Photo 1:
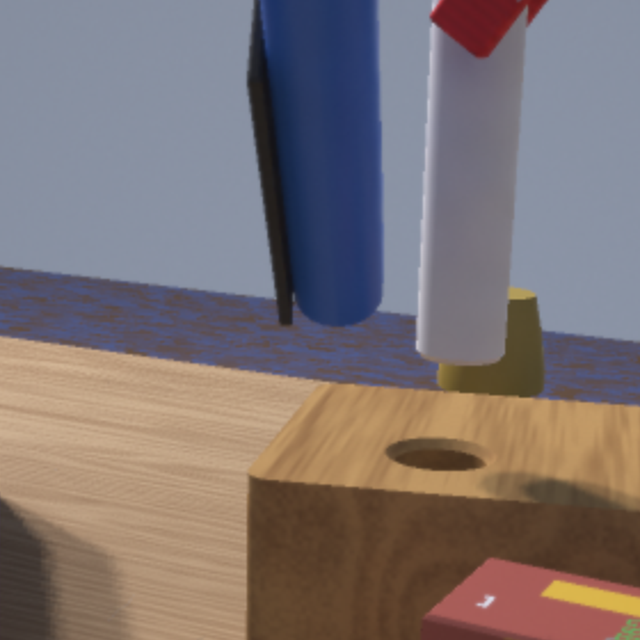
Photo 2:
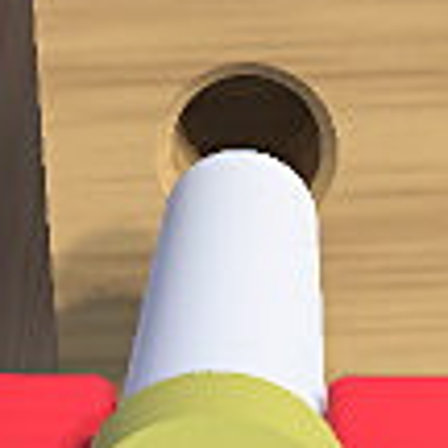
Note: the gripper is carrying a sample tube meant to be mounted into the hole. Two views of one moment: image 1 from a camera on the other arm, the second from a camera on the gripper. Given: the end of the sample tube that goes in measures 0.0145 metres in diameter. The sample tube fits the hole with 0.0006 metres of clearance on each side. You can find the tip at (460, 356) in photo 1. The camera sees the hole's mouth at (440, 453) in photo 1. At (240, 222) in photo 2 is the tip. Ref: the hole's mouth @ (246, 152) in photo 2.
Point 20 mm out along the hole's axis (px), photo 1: (447, 337)
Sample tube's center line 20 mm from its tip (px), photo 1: (467, 234)
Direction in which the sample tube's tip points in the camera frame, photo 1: [-0.04, 0.96, 0.28]
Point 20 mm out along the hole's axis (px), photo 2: (241, 207)
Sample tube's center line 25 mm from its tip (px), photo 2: (232, 311)
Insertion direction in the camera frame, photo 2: [0.00, -0.25, 0.97]
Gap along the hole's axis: 17.1 mm
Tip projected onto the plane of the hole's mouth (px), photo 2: (244, 174)
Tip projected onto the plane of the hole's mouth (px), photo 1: (454, 455)
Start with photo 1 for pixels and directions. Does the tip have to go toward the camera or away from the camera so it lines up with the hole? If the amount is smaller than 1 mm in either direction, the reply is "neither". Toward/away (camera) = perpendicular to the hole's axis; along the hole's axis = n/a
neither
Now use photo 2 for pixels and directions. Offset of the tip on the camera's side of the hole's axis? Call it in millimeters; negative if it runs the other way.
-2.4
